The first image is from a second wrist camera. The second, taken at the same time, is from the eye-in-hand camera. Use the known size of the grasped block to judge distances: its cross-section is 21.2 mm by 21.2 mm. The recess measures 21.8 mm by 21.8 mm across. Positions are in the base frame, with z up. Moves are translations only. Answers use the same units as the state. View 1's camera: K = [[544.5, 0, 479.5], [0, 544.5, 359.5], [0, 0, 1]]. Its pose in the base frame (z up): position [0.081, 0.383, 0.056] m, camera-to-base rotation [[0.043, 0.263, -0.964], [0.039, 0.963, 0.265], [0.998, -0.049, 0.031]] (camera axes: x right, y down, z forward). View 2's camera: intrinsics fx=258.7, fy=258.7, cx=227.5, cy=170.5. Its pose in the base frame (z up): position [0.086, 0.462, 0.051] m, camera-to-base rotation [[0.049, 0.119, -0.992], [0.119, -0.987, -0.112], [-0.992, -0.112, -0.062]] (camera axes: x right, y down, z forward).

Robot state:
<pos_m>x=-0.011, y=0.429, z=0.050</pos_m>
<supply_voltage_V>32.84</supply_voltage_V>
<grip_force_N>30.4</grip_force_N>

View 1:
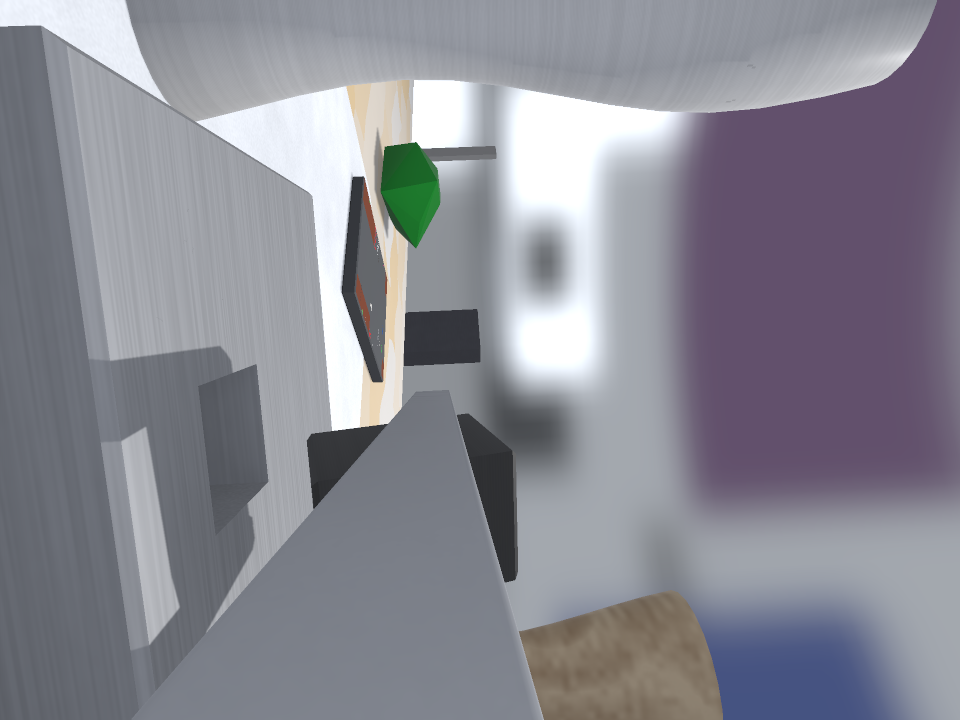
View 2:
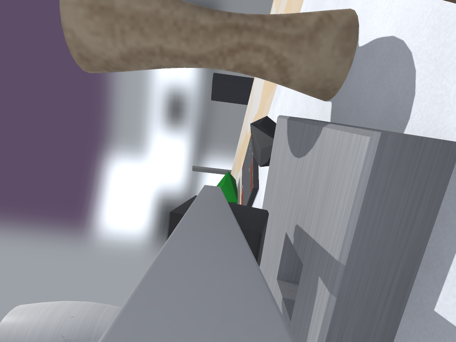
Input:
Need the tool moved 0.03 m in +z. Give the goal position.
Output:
x=-0.011, y=0.429, z=0.080
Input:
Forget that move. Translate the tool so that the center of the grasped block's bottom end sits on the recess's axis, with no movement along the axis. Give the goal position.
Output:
x=-0.019, y=0.418, z=0.050
